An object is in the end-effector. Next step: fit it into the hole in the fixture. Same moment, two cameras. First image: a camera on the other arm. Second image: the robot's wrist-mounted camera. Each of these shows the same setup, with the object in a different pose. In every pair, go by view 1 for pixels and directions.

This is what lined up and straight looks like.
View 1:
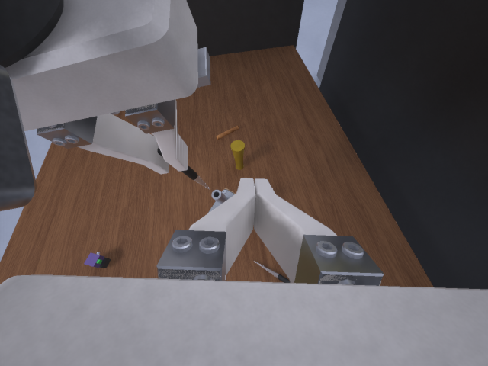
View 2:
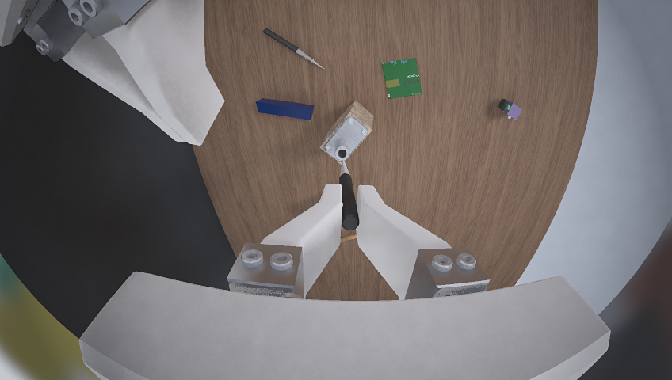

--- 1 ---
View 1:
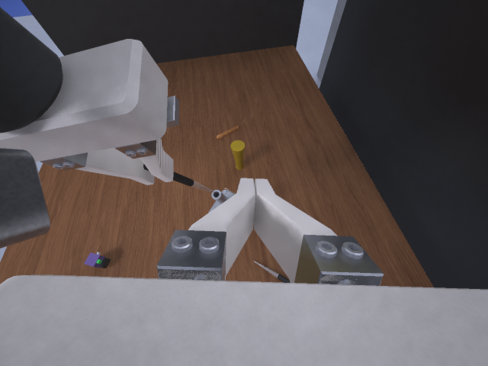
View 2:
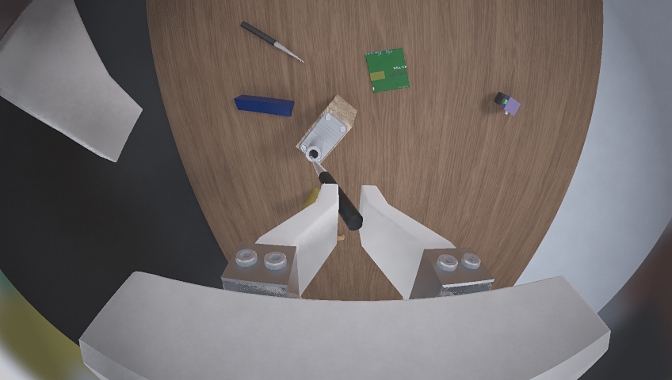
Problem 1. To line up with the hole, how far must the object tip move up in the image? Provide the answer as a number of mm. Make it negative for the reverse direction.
0
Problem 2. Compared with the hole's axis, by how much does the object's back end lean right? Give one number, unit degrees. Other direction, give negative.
-16
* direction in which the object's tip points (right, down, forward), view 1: [0.45, 0.27, 0.85]

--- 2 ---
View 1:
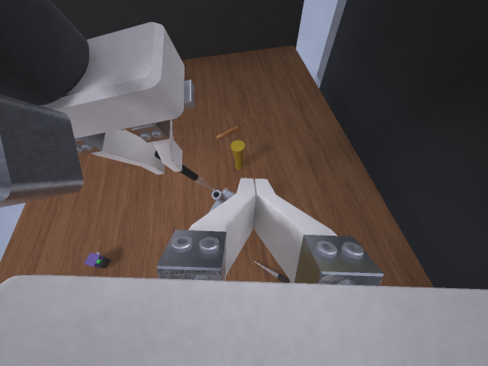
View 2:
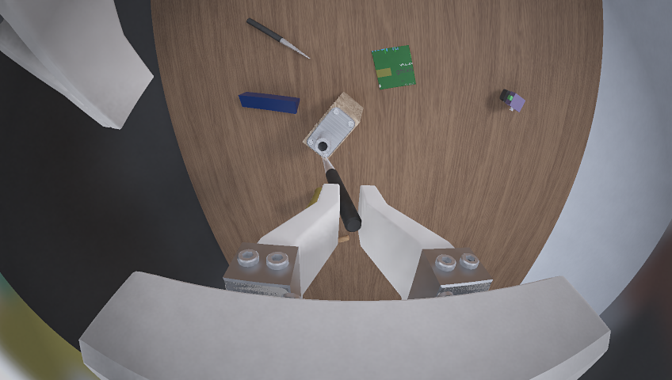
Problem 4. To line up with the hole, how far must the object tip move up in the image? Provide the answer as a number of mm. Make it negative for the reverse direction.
-4
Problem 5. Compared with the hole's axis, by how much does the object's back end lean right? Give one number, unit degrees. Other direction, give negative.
-11
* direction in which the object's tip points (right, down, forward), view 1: [0.37, 0.35, 0.86]

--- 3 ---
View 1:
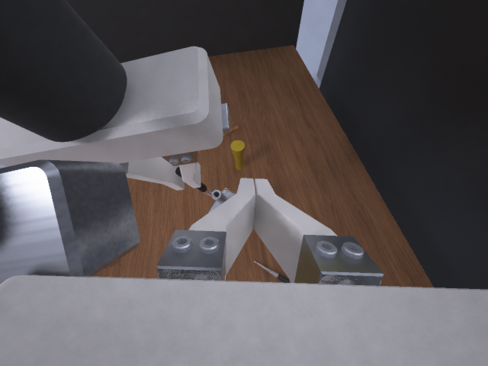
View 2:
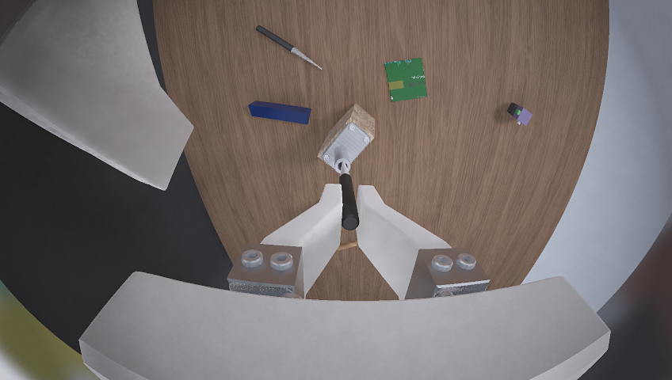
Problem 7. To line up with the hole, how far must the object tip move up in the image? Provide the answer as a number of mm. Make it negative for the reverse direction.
6
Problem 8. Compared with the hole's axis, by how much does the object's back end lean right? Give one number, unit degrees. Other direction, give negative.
1
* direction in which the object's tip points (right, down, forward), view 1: [0.17, 0.29, 0.94]

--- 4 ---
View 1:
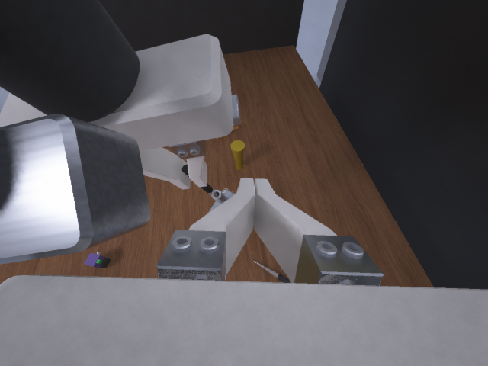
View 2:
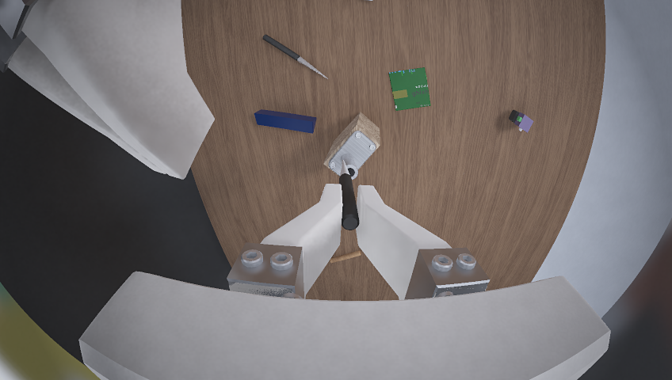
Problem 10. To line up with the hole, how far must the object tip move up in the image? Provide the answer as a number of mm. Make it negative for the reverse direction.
11
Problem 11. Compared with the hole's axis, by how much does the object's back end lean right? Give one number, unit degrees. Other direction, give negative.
0
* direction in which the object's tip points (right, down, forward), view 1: [0.18, 0.34, 0.92]

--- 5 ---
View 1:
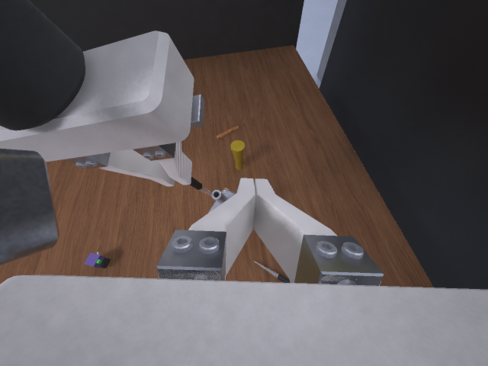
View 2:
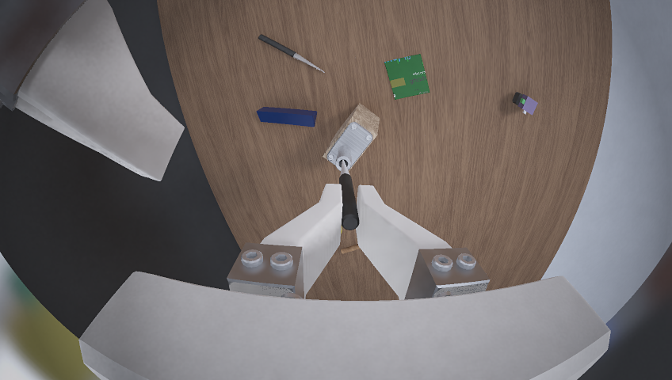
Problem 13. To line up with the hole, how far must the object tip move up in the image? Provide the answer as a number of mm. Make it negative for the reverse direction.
5
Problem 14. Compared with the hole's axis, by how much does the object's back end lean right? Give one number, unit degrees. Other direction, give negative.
-3
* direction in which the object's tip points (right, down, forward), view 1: [0.24, 0.30, 0.92]
